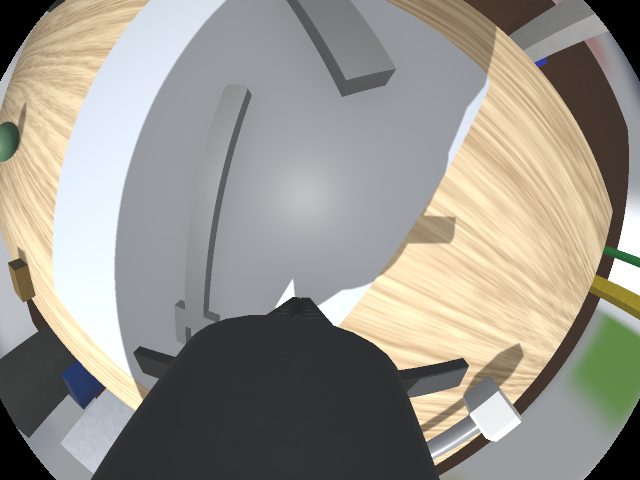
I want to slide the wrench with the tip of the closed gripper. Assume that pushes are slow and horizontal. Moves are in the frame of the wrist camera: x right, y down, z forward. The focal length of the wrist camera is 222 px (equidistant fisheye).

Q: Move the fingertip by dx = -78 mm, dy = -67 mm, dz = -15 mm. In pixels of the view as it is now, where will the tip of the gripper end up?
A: (167, 190)

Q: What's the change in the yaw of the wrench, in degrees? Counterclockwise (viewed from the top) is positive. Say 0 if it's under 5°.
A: 26
